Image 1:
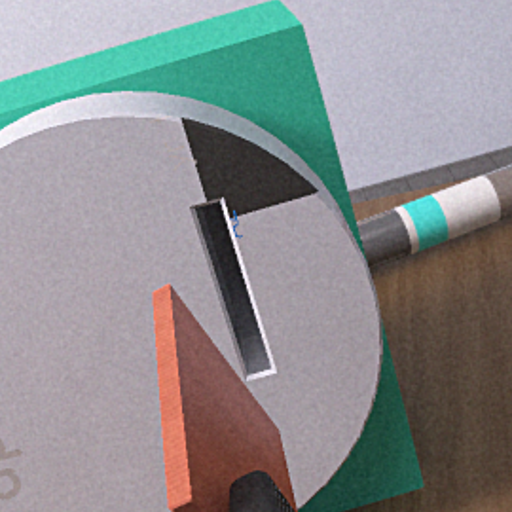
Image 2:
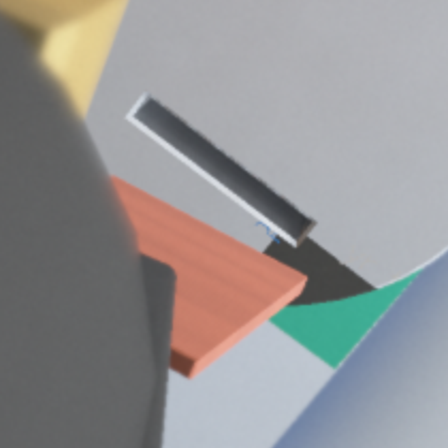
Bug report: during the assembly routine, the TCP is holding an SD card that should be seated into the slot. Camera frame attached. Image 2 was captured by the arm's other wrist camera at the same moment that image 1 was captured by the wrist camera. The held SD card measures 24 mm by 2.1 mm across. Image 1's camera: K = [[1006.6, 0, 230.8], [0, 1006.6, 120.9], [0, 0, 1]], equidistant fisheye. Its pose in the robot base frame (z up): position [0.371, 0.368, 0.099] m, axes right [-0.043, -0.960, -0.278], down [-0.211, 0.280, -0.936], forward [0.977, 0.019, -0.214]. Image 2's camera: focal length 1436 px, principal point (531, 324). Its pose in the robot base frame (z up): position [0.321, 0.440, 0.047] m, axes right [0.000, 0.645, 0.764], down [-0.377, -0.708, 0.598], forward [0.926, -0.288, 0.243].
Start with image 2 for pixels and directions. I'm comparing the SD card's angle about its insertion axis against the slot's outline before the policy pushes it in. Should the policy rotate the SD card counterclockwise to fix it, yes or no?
No.
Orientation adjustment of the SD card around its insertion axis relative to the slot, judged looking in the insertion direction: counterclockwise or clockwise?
clockwise
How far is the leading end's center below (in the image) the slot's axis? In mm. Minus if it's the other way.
-0.1
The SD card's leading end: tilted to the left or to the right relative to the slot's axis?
Right
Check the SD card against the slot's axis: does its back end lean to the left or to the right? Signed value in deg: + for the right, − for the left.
-9
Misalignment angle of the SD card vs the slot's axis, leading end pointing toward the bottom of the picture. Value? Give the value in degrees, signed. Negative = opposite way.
7
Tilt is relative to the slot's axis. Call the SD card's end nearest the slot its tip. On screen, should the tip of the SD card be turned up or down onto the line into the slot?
up
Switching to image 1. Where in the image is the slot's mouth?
(234, 292)
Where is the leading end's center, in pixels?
(218, 364)
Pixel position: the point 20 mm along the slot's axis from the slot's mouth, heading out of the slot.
(242, 357)
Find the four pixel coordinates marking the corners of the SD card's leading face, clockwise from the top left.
(152, 291), (169, 282), (278, 428), (262, 436)
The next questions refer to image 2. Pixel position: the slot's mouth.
(222, 170)
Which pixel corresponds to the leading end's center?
(207, 233)
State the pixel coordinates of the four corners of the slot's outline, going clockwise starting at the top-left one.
(146, 96), (312, 222), (295, 242), (131, 117)
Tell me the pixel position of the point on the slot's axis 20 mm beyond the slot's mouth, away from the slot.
(187, 220)
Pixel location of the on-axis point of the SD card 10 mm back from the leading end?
(171, 253)
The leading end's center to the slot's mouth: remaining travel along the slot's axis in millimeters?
25.3 mm
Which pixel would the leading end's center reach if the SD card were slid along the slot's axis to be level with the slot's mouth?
(249, 169)
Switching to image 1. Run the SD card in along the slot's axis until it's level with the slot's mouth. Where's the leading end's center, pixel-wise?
(212, 280)
